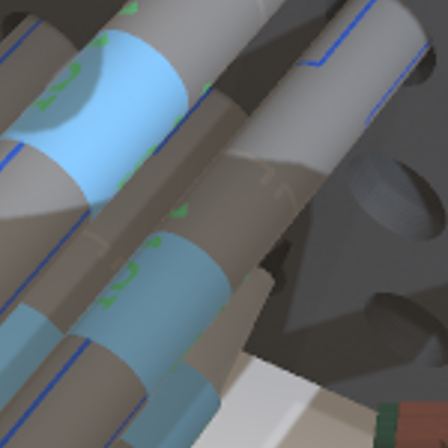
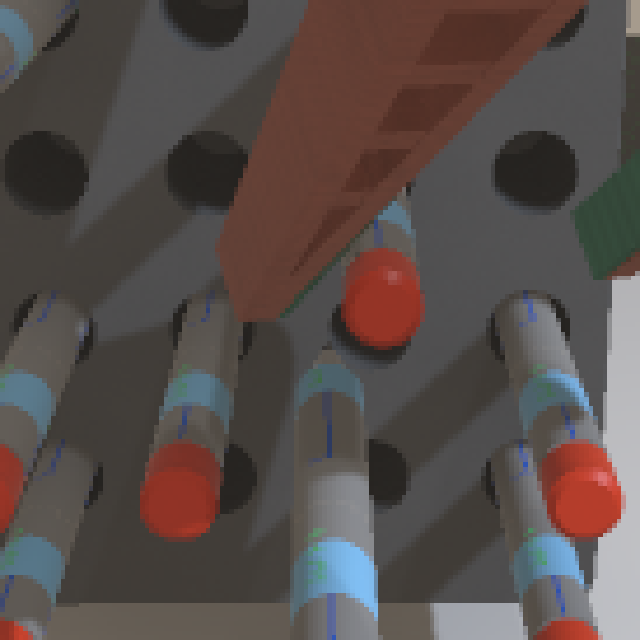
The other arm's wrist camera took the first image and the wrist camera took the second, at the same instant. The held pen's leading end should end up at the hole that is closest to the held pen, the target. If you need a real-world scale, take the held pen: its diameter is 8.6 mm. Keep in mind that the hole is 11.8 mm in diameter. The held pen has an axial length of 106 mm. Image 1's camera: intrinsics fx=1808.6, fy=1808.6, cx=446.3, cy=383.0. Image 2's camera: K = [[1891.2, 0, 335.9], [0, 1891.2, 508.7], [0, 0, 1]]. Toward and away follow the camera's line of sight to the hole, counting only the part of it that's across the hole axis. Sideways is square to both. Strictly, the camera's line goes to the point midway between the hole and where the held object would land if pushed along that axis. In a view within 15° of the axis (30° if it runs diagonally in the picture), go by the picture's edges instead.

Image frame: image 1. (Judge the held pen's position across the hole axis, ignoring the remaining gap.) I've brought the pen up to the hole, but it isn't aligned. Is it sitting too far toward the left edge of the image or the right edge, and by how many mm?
The left edge, 5.8 mm
